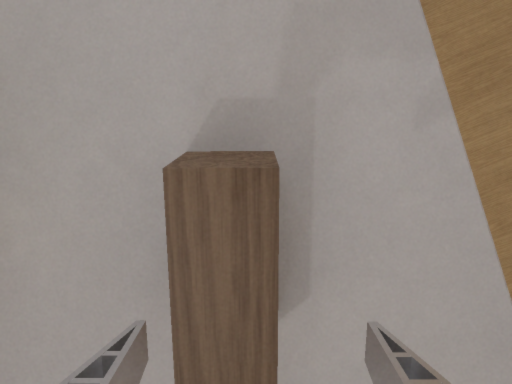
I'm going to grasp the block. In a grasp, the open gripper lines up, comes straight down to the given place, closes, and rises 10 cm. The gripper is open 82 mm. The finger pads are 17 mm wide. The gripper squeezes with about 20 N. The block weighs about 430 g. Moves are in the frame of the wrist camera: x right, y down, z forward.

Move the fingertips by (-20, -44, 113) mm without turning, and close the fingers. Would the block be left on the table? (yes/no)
no
